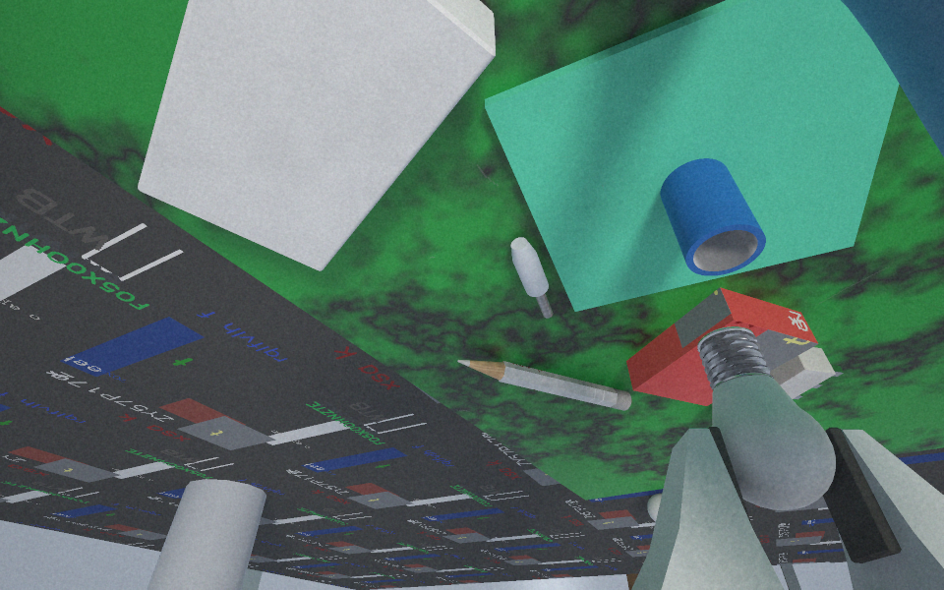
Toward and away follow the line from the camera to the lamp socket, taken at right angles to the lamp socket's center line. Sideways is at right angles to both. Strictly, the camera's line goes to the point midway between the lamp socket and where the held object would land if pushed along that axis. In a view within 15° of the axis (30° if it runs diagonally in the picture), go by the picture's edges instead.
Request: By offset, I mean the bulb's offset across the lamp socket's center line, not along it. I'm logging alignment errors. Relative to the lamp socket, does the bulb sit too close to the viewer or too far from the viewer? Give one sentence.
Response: It sits too far from the viewer.
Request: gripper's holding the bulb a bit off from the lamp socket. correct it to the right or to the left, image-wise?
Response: to the right
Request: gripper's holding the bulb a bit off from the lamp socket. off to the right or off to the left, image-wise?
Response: to the left
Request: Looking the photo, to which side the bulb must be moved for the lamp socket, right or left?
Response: Right
